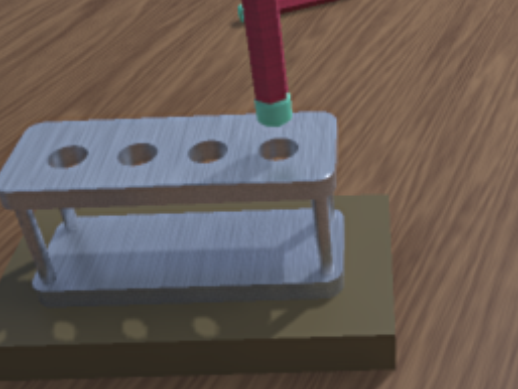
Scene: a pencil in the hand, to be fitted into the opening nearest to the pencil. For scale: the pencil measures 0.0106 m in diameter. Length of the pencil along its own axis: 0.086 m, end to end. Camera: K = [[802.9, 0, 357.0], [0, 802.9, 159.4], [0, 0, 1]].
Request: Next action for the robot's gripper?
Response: It's lined up and straight, so push it straight in.
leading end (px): (274, 119)
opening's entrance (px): (278, 149)
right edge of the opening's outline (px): (298, 146)
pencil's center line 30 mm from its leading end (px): (263, 29)
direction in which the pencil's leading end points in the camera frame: [0.05, 0.81, 0.58]
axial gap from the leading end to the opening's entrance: 11.0 mm
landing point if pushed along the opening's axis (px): (278, 149)
